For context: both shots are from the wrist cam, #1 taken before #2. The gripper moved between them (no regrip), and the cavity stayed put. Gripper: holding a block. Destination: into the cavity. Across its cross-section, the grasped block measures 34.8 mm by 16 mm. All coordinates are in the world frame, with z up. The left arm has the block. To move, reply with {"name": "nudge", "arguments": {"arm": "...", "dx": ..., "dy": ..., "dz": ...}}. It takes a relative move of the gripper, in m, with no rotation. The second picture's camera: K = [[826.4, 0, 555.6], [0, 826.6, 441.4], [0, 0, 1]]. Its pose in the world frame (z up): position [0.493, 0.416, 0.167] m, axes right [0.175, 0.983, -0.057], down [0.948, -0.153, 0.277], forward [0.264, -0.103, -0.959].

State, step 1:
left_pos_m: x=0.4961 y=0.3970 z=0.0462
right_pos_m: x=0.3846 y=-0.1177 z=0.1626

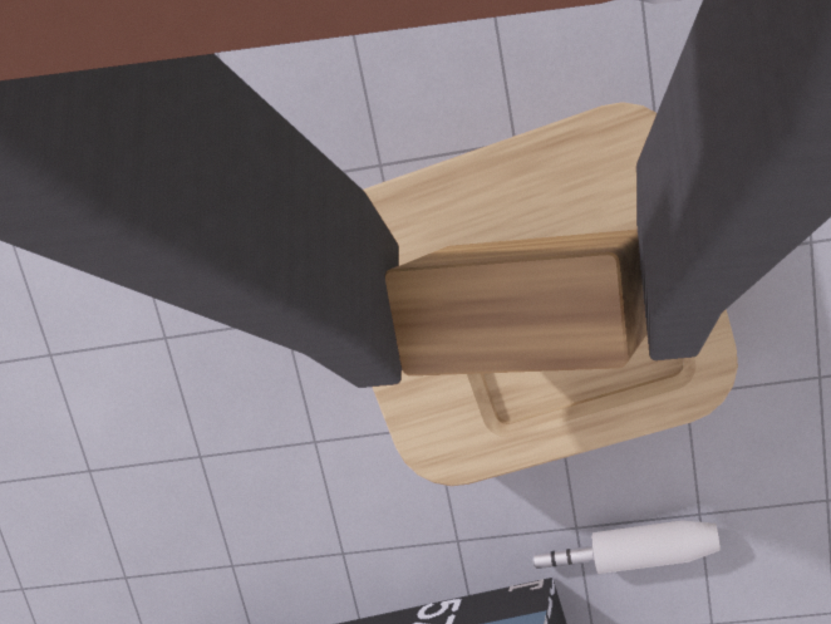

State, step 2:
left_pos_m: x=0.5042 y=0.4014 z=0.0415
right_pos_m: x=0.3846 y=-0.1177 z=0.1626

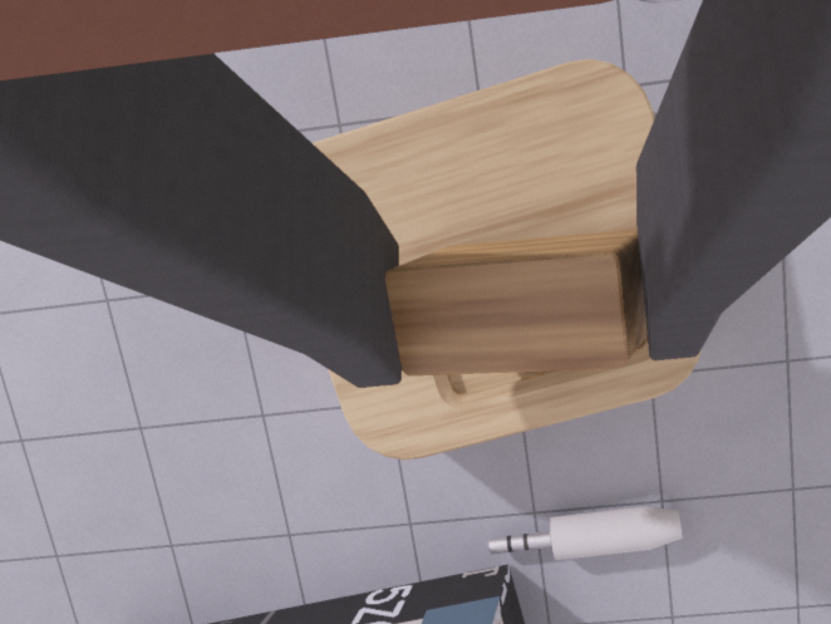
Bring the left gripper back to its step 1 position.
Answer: {"name": "nudge", "arguments": {"arm": "left", "dx": -0.0081, "dy": -0.0044, "dz": 0.0047}}
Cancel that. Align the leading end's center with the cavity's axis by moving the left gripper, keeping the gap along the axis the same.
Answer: {"name": "nudge", "arguments": {"arm": "left", "dx": 0.0069, "dy": -0.0036, "dz": 0.0000}}
